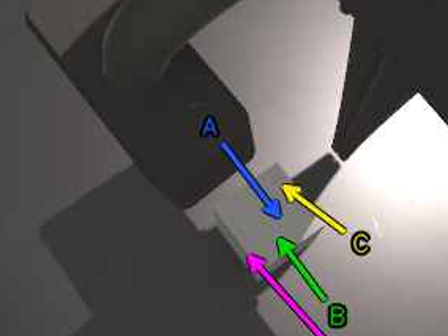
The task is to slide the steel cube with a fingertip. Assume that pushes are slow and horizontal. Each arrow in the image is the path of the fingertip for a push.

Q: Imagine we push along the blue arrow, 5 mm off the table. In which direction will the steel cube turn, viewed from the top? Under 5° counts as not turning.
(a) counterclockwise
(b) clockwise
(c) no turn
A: b
